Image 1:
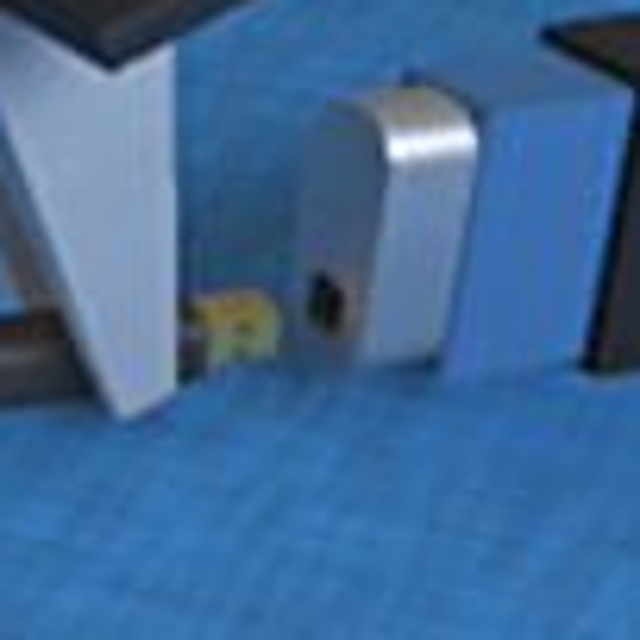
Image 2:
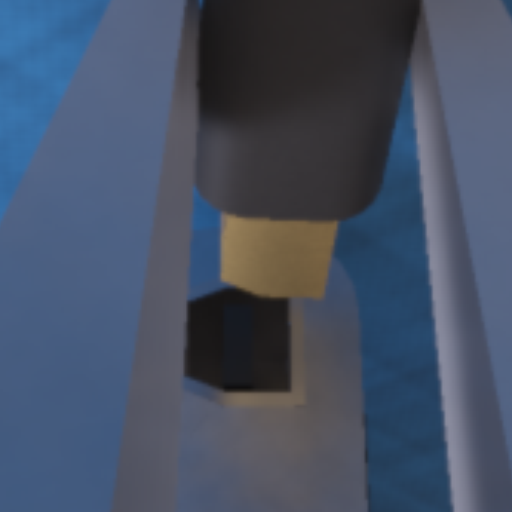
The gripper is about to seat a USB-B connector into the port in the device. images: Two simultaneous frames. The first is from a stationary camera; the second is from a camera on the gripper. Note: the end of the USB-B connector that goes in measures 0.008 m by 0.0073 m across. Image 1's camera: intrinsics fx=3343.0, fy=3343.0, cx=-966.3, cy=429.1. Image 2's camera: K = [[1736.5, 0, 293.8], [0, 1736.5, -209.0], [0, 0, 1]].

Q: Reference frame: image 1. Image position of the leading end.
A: (266, 324)
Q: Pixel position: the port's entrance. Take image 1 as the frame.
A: (325, 304)
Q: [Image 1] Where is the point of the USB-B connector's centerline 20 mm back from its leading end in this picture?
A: (135, 343)
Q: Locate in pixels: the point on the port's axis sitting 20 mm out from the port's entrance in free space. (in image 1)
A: (199, 324)
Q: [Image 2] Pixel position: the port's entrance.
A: (237, 338)
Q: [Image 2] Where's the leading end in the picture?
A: (271, 248)
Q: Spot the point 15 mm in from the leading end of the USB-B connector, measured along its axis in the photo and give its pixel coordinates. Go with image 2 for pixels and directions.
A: (289, 126)
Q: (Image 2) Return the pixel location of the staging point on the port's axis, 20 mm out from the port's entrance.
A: (237, 190)
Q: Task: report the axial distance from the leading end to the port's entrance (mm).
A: 7.4
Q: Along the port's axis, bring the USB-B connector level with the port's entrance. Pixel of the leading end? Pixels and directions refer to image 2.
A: (270, 300)
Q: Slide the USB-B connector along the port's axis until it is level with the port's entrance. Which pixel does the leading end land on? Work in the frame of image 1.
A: (312, 317)
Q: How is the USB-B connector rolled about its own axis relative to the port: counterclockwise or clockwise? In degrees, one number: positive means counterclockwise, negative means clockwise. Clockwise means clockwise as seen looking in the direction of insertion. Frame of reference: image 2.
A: 0
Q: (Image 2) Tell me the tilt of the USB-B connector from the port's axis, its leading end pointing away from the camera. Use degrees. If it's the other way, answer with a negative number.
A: -1
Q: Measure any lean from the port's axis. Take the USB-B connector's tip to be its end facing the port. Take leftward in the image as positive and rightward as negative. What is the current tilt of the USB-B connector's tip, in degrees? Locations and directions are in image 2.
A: 4°
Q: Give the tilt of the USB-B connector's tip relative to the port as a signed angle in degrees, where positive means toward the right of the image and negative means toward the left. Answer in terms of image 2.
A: -4°
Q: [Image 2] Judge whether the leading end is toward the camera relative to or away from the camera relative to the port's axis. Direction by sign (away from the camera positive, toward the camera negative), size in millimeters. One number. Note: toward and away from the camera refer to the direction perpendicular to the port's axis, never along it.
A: +3.1
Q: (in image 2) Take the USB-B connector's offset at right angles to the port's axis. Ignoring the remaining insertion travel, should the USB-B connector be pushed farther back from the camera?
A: No.
